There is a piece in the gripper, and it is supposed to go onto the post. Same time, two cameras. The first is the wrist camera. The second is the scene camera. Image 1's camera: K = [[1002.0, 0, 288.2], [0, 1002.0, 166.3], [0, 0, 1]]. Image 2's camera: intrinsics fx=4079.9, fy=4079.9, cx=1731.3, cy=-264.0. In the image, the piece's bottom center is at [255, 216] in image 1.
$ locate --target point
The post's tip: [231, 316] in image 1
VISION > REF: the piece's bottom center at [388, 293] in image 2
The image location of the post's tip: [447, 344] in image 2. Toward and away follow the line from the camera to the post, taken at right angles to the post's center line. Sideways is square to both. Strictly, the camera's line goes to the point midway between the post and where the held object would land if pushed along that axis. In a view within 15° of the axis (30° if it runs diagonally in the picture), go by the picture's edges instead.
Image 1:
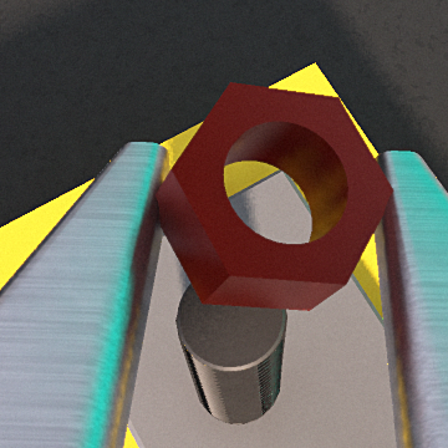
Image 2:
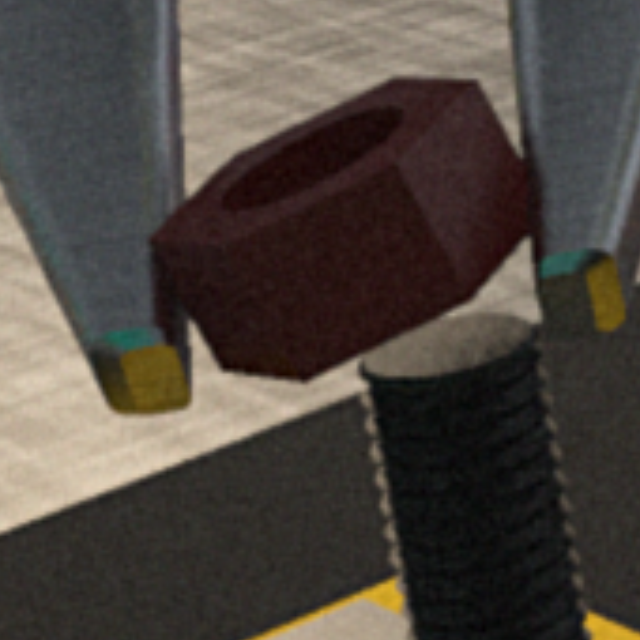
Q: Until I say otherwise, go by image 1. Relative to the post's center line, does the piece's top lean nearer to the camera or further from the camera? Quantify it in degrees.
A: 1° nearer
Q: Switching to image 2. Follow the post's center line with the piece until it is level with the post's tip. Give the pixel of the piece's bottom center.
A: [407, 397]
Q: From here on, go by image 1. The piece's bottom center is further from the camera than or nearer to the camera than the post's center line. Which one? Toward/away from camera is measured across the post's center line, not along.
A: Further
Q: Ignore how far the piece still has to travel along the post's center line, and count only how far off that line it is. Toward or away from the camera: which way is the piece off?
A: Away from the camera
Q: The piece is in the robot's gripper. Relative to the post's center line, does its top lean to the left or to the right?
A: Right
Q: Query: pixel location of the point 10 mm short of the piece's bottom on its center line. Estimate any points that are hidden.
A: [278, 191]
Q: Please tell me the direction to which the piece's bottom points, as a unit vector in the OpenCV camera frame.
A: [-0.32, 0.37, 0.87]
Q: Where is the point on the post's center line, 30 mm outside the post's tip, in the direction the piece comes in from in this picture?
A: [224, 249]
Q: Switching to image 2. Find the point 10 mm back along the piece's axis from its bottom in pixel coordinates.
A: [332, 194]
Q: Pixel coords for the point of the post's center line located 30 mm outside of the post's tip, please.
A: [389, 22]
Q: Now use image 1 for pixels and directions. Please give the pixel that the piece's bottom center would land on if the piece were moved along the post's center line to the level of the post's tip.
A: [255, 239]
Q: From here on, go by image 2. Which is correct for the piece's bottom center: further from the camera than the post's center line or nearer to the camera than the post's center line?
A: Nearer
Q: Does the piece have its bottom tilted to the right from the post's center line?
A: Yes
